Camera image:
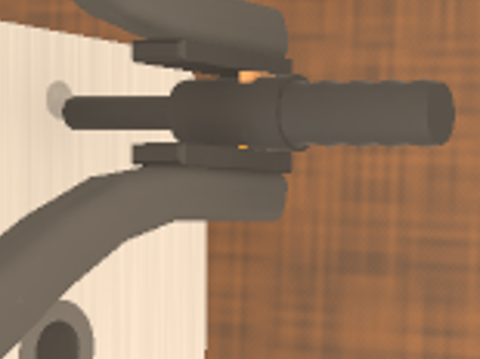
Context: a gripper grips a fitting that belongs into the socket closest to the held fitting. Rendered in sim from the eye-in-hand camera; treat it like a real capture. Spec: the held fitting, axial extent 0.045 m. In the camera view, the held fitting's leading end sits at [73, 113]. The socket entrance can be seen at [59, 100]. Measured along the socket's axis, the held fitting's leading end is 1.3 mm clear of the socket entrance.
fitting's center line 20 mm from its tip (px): [230, 113]
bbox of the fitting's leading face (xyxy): [61, 96, 84, 130]
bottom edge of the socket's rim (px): [60, 119]
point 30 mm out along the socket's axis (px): [295, 96]
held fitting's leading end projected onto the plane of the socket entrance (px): [64, 113]
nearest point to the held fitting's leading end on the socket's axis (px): [69, 100]
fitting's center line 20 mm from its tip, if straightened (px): [227, 111]

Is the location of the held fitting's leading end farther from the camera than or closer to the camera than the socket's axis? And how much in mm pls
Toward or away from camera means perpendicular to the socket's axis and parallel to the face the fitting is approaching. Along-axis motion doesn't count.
1 mm farther

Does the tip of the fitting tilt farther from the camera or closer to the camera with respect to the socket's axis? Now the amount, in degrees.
1 degree closer
